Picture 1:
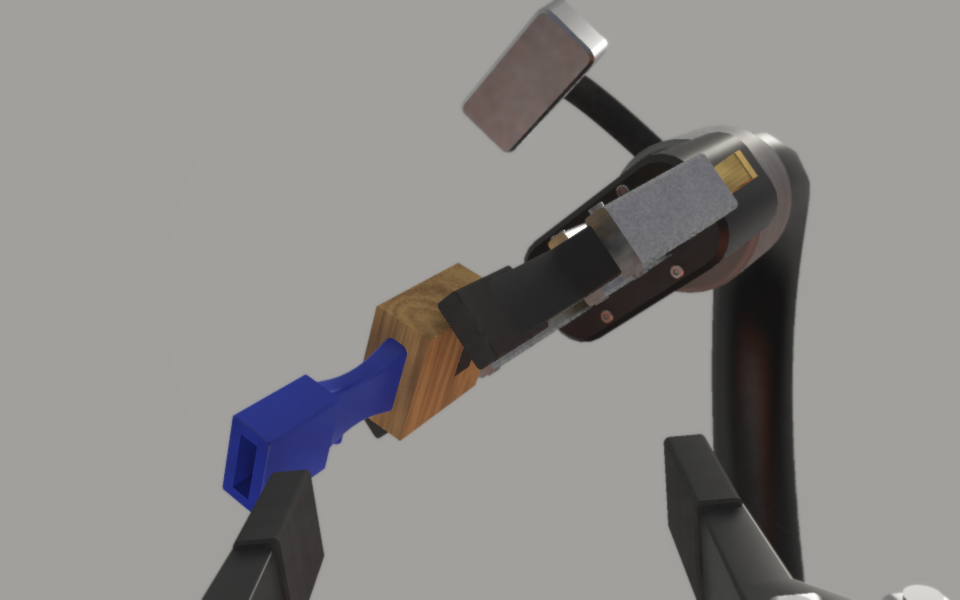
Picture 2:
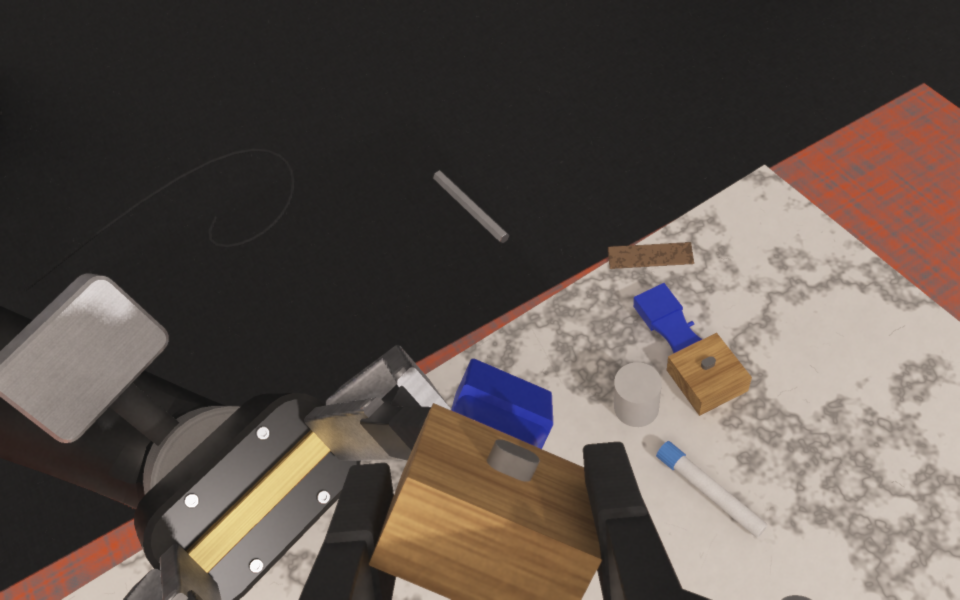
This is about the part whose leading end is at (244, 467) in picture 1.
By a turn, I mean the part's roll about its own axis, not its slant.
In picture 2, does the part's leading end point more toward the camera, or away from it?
away
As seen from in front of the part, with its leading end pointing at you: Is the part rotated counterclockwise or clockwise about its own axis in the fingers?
counterclockwise
